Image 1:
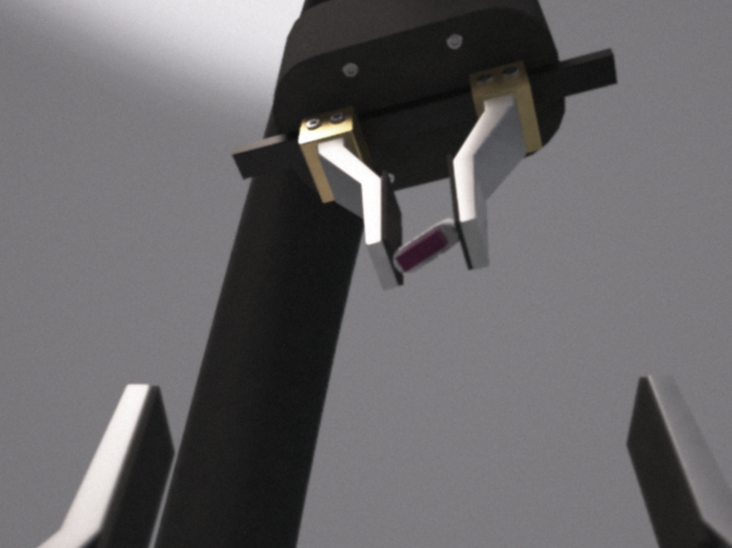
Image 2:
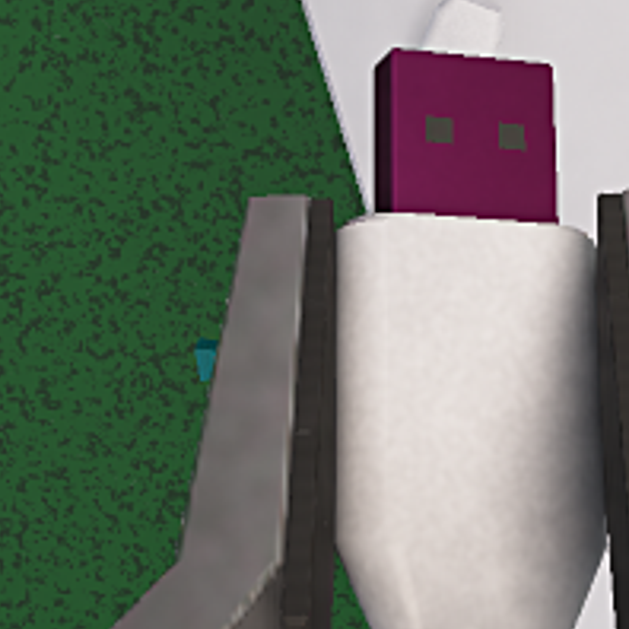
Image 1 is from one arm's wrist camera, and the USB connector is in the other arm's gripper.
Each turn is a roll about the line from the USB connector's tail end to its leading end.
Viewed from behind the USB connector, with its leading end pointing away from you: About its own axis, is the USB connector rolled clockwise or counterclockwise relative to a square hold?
clockwise
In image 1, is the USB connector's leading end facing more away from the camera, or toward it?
toward
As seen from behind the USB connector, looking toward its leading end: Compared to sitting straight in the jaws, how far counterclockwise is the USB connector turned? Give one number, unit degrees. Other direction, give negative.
-20.0
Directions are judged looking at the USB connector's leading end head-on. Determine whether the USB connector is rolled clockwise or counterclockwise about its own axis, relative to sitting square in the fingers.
counterclockwise
